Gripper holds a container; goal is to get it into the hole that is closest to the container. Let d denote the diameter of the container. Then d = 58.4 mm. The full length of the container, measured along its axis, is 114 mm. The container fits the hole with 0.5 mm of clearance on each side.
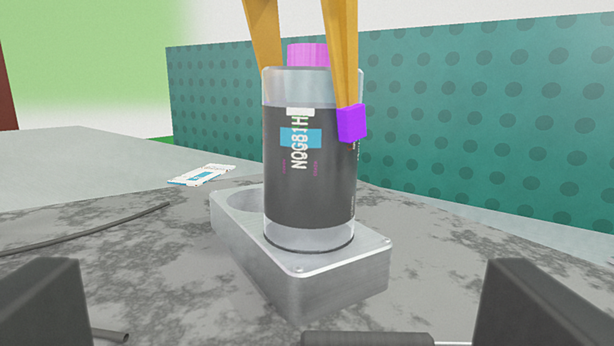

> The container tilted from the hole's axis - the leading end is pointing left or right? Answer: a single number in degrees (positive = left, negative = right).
0
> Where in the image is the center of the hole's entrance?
[308, 231]
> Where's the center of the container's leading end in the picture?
[308, 231]
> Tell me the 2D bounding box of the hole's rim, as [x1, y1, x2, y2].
[263, 214, 354, 254]
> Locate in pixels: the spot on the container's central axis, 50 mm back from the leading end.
[310, 157]
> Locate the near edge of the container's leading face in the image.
[308, 251]
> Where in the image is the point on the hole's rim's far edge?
[309, 214]
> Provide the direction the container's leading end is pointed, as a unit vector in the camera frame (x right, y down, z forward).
[-0.02, 0.96, 0.26]
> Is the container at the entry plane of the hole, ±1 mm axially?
Yes
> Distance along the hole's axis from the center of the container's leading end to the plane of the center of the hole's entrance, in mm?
0.2 mm
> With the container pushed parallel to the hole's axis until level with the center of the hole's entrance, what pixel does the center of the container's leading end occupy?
[308, 231]
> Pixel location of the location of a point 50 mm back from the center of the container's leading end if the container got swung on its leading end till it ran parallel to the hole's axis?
[310, 157]
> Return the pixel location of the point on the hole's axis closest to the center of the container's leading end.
[308, 231]
